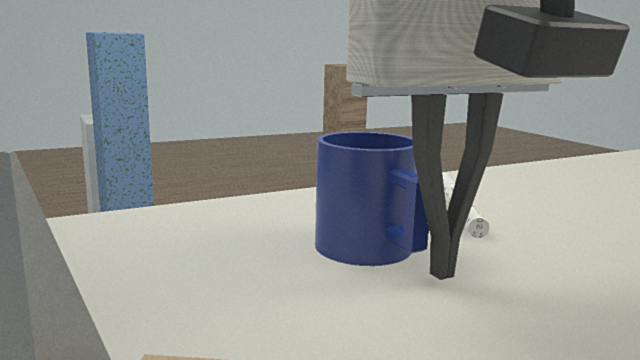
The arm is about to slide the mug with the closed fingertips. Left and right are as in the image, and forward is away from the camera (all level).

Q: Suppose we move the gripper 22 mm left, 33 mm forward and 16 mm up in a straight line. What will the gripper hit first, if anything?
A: The mug
